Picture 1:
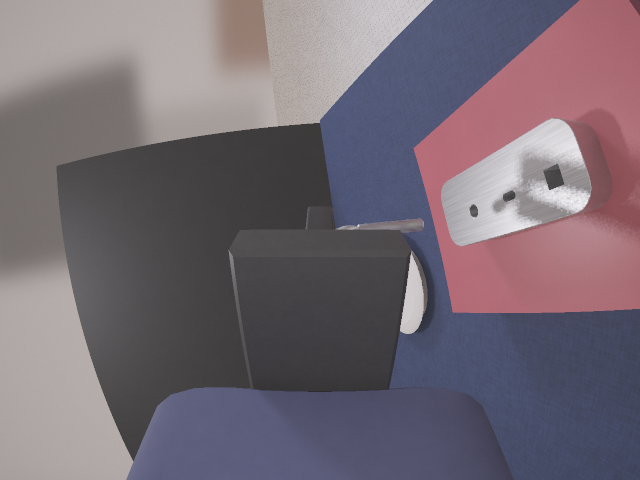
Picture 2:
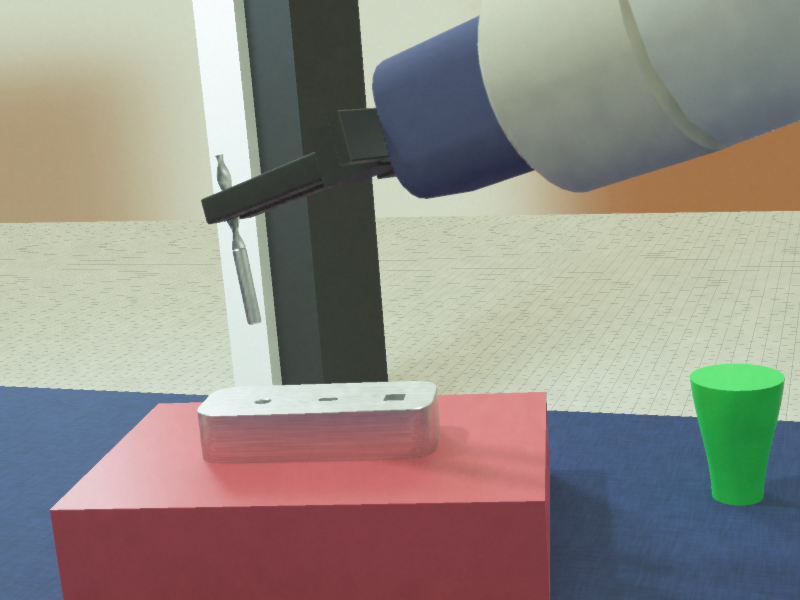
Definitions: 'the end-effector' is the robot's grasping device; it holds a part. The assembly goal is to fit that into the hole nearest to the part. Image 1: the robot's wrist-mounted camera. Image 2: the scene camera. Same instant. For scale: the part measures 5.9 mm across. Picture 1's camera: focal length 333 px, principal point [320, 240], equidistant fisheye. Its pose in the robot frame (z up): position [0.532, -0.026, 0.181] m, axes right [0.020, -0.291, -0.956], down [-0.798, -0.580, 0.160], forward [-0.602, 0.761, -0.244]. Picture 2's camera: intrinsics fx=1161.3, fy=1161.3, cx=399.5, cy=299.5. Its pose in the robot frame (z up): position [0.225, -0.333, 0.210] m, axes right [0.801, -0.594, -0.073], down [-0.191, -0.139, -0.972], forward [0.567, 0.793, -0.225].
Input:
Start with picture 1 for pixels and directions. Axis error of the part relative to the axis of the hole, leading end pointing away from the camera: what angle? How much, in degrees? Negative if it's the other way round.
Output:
-8
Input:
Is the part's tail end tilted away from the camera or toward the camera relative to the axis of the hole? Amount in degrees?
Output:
Away, 8°
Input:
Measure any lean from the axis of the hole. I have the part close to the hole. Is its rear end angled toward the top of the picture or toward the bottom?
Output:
Top
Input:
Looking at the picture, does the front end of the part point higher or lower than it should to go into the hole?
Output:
lower
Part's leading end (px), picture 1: [422, 224]
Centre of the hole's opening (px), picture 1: [473, 211]
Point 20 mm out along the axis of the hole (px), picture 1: [444, 215]
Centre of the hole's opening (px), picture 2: [262, 401]
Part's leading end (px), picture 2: [254, 323]
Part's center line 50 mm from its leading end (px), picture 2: [229, 204]
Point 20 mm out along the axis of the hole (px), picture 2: [258, 355]
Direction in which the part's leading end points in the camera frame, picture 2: [0.19, 0.97, 0.13]
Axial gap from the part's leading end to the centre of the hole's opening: 34.5 mm
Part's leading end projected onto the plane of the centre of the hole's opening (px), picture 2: [263, 403]
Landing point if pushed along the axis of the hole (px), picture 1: [475, 215]
